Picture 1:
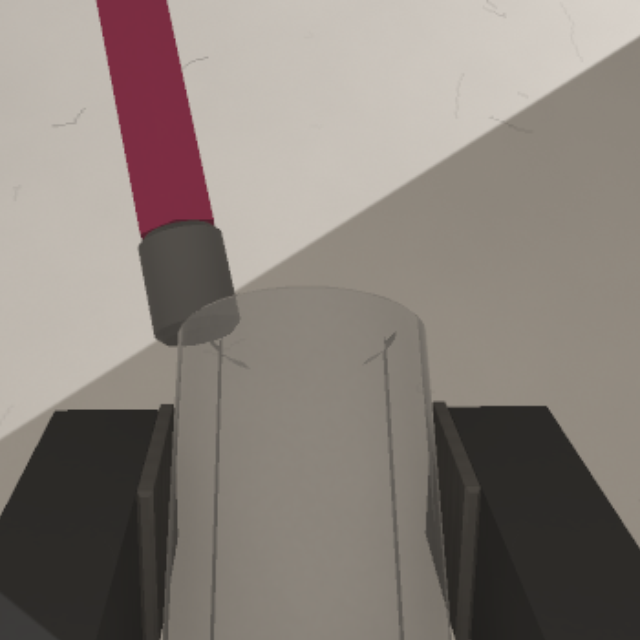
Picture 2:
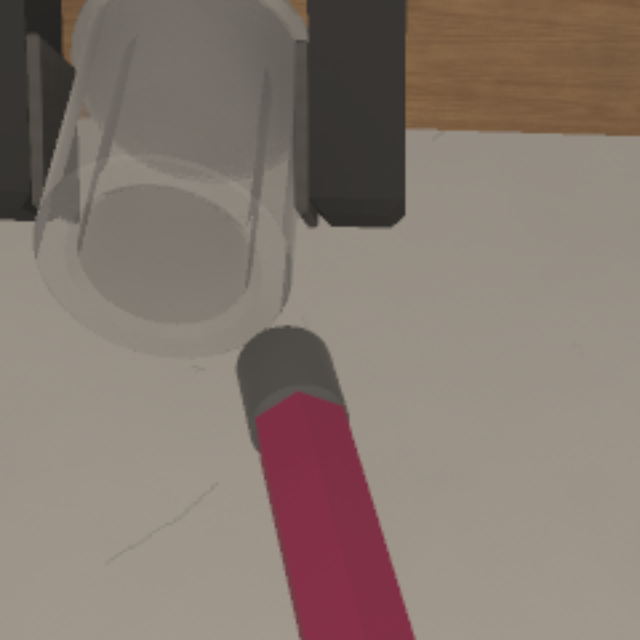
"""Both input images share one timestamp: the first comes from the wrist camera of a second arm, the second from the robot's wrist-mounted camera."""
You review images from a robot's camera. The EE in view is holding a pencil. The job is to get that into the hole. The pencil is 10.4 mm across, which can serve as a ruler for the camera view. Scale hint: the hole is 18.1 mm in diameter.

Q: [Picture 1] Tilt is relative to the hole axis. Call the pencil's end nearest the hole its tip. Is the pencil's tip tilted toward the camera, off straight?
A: No.

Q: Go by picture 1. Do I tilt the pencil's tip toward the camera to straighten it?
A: Yes.

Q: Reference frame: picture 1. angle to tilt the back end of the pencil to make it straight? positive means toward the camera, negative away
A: -9.2°

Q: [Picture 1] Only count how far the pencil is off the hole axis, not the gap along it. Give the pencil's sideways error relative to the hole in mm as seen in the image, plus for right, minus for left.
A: -11.7 mm

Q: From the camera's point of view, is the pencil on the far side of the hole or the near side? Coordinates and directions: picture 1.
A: The far side

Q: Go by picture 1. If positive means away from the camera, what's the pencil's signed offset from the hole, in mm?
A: +9.9 mm

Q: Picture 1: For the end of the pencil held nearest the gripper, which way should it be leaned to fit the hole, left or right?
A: right

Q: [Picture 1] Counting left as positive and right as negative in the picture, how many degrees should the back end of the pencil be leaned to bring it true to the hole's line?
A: -12.7°

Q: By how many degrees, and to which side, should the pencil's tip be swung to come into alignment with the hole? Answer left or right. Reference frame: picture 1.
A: 12.7 degrees, left
